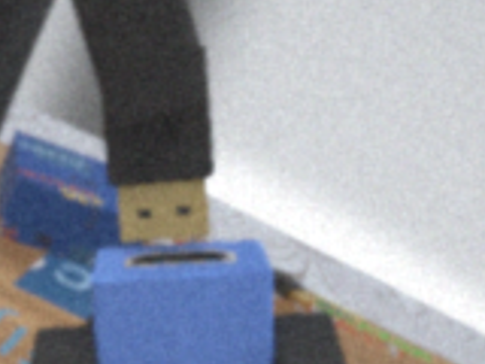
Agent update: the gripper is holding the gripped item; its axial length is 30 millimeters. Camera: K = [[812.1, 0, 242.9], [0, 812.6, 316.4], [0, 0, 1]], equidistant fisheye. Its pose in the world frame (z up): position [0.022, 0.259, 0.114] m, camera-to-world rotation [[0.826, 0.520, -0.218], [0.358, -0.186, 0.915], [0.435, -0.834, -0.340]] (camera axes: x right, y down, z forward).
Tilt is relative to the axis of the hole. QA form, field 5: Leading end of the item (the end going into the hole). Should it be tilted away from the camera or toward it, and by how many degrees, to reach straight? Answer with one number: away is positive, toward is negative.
11°
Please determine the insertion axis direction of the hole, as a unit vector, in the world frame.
[0.43, 0.16, -0.89]
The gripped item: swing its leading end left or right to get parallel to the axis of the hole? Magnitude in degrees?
1 degree left
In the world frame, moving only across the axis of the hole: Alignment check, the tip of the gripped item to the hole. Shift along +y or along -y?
-y
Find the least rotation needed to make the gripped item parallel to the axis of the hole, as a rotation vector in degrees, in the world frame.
[8, 6, 5]
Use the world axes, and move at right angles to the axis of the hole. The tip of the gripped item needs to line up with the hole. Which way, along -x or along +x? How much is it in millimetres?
4.4 mm +x
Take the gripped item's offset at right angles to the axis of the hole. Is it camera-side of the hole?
No.
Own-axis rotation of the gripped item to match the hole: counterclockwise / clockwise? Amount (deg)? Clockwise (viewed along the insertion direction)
1 degree counterclockwise
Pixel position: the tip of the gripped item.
(166, 238)
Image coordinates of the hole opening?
(180, 257)
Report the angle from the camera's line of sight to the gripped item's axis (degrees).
86
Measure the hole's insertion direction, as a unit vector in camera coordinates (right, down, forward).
[0.03, 0.93, 0.36]
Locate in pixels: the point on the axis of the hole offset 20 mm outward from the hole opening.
(173, 127)
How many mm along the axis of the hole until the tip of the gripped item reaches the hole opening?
1.5 mm
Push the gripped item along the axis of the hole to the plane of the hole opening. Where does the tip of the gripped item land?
(167, 247)
